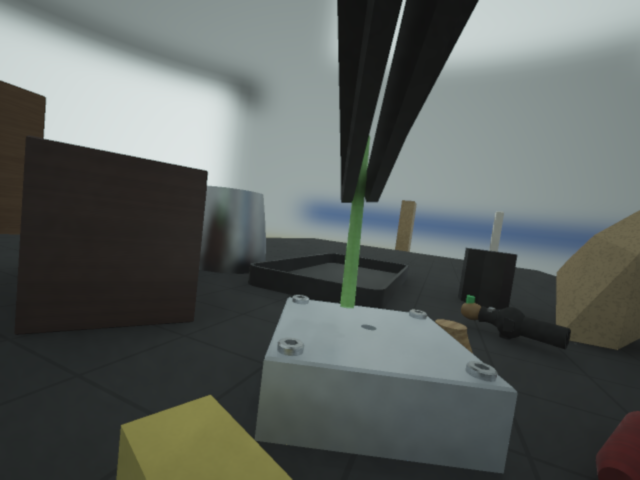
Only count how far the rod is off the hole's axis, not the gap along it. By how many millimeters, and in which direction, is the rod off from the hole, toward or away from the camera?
10.3 mm toward the camera

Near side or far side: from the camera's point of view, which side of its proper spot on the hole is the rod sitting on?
Near side

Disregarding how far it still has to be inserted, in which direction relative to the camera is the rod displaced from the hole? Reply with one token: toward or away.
toward

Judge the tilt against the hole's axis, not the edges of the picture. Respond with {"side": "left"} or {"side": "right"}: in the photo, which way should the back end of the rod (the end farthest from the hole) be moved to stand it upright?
{"side": "right"}

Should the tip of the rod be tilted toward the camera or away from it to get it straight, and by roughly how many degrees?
Away from the camera, 21°

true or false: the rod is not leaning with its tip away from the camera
true

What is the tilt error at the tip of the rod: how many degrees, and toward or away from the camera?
21° toward the camera

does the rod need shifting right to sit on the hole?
yes

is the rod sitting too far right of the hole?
no
